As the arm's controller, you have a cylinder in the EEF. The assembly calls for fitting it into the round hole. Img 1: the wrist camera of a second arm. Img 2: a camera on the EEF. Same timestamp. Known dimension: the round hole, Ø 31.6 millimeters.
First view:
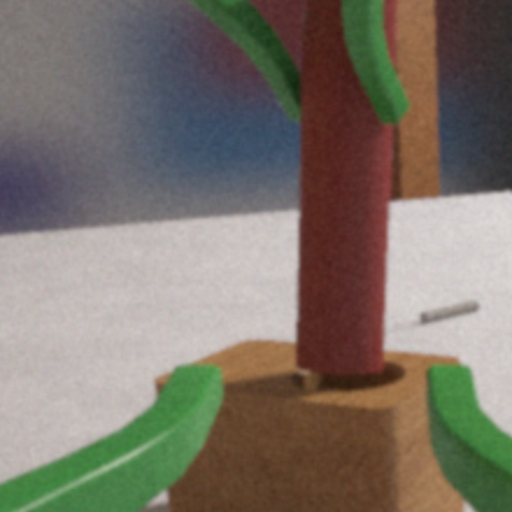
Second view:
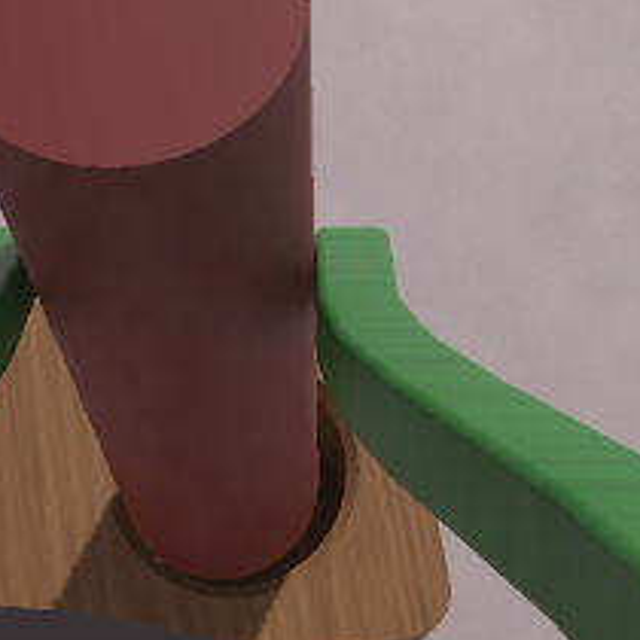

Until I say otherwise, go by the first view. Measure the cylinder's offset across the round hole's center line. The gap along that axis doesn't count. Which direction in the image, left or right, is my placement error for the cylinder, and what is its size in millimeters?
Left, 2.5 mm
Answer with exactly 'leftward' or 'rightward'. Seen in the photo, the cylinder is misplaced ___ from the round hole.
leftward
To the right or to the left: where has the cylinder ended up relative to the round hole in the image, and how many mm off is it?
To the left, 2.5 mm
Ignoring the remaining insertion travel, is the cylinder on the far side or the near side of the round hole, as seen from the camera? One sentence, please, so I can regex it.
It is on the near side.
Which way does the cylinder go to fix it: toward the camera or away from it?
Away from the camera, 0.9 mm.
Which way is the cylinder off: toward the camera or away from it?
Toward the camera, 0.9 mm.
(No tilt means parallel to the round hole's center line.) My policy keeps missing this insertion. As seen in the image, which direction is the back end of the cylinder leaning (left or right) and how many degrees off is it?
Right, 5 degrees
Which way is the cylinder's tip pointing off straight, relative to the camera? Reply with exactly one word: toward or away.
toward
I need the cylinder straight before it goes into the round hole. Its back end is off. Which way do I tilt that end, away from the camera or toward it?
Toward the camera.
